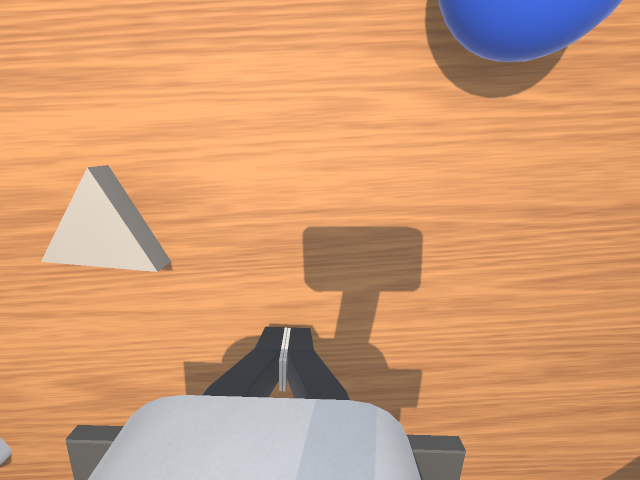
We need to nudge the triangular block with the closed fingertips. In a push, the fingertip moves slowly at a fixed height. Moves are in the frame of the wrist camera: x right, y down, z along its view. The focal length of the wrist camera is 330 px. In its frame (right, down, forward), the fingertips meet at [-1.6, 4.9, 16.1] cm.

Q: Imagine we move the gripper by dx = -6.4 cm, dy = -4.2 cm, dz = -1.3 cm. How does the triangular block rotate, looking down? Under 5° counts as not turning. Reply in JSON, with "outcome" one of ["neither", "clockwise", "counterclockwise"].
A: {"outcome": "neither"}

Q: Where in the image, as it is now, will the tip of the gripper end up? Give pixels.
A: [141, 256]

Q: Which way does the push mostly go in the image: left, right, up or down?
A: left

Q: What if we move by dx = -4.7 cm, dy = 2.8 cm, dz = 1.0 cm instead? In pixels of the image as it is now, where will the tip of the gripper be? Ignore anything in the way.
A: [198, 390]

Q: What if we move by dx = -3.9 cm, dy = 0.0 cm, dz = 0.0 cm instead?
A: [207, 341]

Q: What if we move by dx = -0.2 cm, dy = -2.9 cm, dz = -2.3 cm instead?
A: [276, 288]
